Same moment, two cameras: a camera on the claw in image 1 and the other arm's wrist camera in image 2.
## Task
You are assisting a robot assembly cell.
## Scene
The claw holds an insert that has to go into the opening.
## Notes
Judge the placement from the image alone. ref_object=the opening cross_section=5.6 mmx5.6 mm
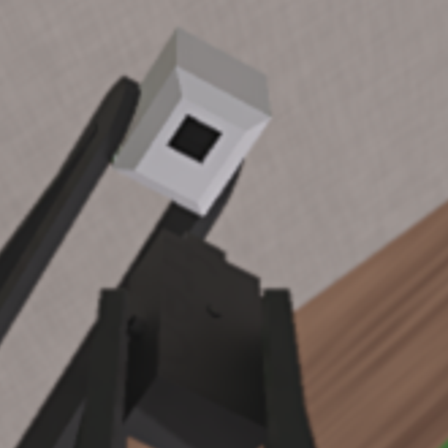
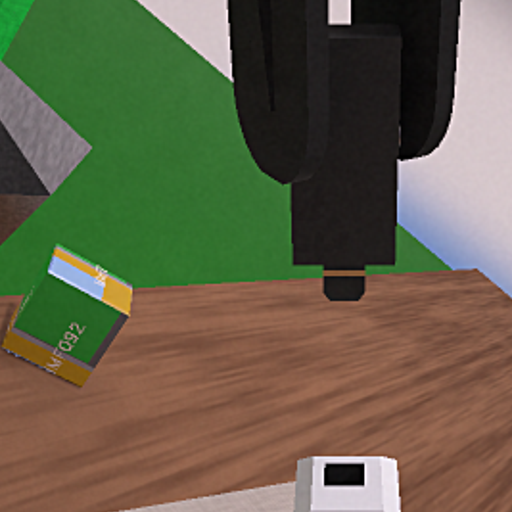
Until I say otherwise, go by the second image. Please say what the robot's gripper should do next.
It's lined up and straight, so slide it straight in.
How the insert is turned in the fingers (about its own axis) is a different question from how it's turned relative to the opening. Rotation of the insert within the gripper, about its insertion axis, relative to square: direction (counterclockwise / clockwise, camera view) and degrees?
clockwise, 31°
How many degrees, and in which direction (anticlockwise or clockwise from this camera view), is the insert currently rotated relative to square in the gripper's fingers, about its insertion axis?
31°, clockwise
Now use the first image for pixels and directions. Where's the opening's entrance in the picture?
(194, 139)
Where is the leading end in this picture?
(194, 251)
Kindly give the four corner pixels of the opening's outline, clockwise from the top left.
(187, 113), (223, 132), (201, 165), (165, 145)
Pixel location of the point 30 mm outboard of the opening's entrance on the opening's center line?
(194, 260)
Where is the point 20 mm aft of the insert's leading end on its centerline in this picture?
(194, 355)
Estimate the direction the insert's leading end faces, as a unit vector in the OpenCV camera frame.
[0.02, -0.43, 0.90]
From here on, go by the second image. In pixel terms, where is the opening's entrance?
(344, 474)
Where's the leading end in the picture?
(344, 294)
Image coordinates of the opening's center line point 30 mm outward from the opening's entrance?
(343, 280)
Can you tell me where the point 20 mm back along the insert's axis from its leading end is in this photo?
(343, 138)
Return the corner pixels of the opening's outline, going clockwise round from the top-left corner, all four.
(324, 462), (363, 462), (364, 486), (323, 486)
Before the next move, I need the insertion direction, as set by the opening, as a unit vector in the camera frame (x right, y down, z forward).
[0.00, 0.86, 0.51]
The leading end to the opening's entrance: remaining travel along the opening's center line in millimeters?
28.1 mm
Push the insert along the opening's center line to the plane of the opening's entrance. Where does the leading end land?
(344, 474)
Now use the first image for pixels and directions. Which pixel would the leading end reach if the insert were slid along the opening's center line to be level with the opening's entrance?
(194, 139)
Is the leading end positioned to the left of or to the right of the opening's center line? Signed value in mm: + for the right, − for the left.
0.0
